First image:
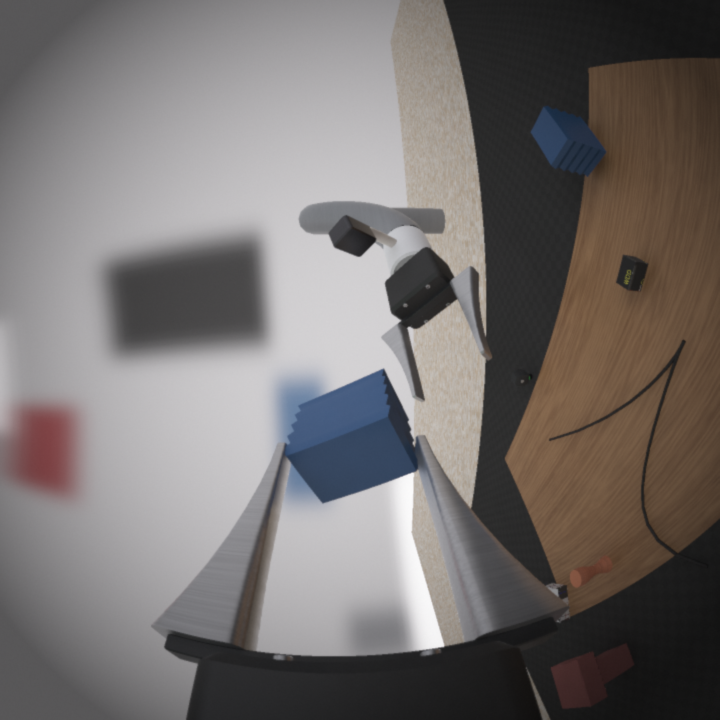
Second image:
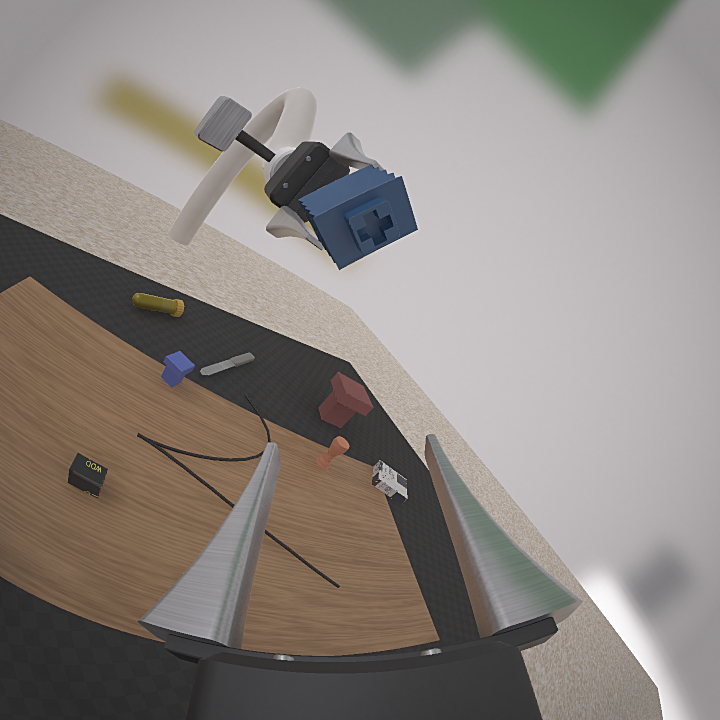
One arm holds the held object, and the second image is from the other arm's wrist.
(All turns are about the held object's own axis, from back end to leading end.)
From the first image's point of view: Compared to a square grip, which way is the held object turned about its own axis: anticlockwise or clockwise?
Anticlockwise
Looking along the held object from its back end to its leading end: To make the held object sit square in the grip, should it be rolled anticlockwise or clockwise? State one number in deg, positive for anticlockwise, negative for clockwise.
-23
